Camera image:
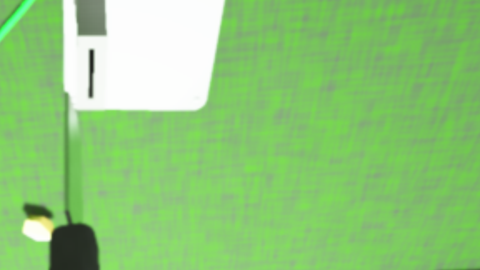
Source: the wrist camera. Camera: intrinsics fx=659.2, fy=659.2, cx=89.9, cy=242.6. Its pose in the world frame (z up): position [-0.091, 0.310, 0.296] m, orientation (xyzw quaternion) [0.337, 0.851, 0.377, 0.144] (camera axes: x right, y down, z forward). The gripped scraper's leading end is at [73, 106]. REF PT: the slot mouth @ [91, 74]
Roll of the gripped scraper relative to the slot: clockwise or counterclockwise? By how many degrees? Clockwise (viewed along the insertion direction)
counterclockwise, 11.7°
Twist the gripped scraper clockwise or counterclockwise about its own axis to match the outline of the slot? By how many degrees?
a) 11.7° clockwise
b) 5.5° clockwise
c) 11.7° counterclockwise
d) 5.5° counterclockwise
a
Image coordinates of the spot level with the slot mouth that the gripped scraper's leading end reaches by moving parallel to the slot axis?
[73, 65]
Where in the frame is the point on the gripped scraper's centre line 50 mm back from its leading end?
[74, 189]
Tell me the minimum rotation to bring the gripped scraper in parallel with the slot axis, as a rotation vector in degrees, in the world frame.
[-2, 3, 0]
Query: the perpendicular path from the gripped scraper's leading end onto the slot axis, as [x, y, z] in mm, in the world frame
[-2.3, 8.2, 0.0]
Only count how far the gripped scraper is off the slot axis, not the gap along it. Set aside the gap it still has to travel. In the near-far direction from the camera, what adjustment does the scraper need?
Move it farther from the camera.
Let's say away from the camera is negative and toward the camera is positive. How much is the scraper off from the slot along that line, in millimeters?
+4 mm
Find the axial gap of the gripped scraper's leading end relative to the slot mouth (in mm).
28 mm
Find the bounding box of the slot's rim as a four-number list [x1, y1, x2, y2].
[87, 48, 95, 99]
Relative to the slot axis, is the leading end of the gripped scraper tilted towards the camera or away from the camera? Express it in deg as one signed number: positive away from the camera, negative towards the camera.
3.4
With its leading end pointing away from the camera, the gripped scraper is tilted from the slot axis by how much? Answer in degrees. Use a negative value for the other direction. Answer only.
3.4
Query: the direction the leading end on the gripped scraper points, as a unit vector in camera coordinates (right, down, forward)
[-0.02, -0.70, 0.72]
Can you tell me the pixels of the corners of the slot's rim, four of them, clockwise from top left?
[88, 48], [95, 48], [93, 99], [87, 99]
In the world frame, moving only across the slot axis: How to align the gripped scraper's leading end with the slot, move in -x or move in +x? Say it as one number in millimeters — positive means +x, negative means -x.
-2
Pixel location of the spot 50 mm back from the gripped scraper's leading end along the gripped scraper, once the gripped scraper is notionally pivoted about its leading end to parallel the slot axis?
[72, 195]
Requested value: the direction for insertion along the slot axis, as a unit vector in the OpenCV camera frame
[-0.01, -0.74, 0.67]
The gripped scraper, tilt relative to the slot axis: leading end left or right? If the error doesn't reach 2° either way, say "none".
none
